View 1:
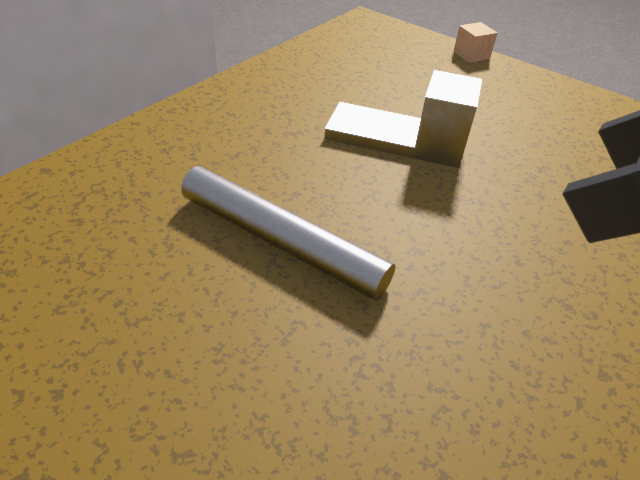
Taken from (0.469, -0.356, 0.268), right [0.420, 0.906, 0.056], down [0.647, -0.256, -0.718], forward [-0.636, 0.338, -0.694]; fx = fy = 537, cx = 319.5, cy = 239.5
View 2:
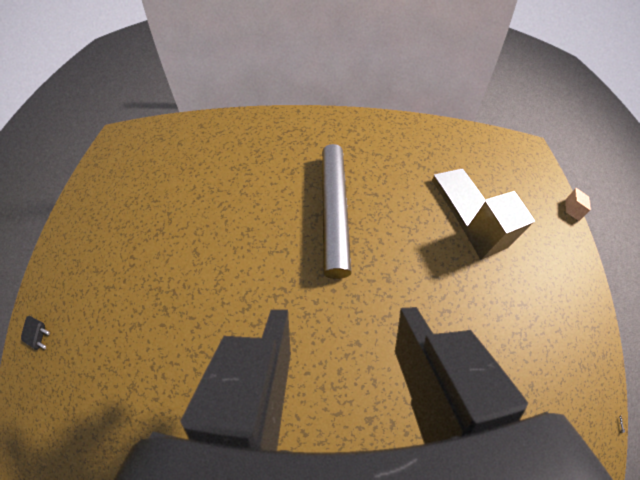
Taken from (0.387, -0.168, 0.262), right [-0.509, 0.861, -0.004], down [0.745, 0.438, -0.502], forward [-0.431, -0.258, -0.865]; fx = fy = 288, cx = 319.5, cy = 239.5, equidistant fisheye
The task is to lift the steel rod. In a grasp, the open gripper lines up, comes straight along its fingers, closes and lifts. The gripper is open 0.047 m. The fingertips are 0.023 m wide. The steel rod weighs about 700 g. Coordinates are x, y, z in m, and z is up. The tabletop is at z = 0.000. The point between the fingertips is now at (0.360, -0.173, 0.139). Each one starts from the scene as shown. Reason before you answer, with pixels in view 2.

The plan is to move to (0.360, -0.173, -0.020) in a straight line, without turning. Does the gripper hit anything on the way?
Path of the gripper's tip: (344, 331) to (331, 365)
Height above the table: 0.139 m to -0.020 m
After 0.132 m, a finger hits the table at (359, 370).
Answer: Yes

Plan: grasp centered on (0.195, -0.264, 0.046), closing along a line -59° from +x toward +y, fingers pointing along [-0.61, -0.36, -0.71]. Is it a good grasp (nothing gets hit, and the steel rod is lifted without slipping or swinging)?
Open fingertips: (313, 165) and (357, 166)
Their height above the table: 0.046 m
Way in: clear.
Between the pads: nothing. They close 0.017 m to the side of it.
Answer: No.

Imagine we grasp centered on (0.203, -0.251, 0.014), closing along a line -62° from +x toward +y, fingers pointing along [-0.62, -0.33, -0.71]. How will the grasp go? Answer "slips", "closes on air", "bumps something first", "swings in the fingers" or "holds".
Open fingertips: (320, 194) and (362, 196)
Their height above the table: 0.014 m
Way in: clear.
The fingers overlap it by 0.028 m from their tips.
Width at the pads: 0.026 m
Once gripped, the pads press on it head-on.
Weight: about 700 g
Center of mass: (334, 203)
The pads can hold that.
Answer: holds
